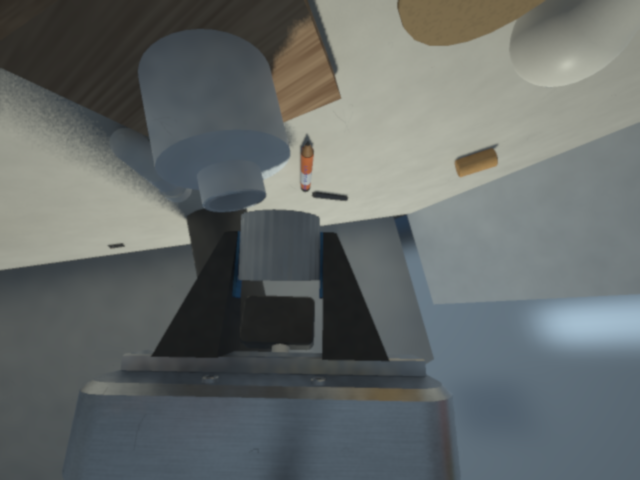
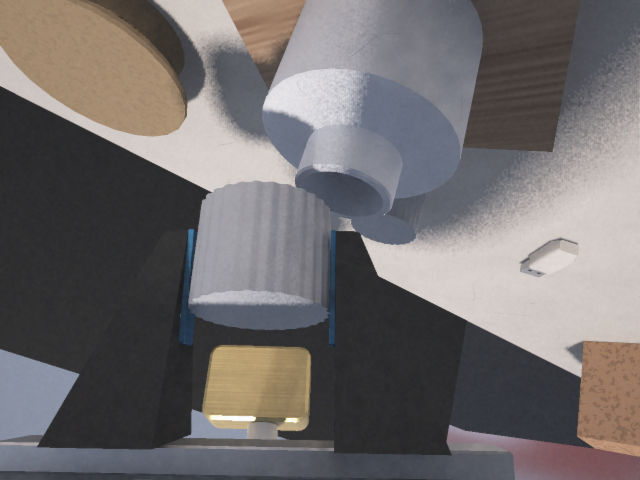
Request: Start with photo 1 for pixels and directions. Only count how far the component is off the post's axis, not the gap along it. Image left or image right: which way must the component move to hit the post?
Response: Image left
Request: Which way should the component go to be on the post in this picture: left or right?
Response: left
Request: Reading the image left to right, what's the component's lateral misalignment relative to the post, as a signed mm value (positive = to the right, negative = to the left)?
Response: +17.2 mm
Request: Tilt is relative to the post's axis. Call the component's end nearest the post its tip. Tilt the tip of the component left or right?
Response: Left
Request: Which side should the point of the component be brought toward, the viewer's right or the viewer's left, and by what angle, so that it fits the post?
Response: The viewer's left, 14°
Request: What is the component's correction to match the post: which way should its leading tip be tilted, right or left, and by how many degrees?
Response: Left, 14 degrees
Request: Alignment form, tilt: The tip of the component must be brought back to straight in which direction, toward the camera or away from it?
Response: The tip must be brought back 3° away from the camera.
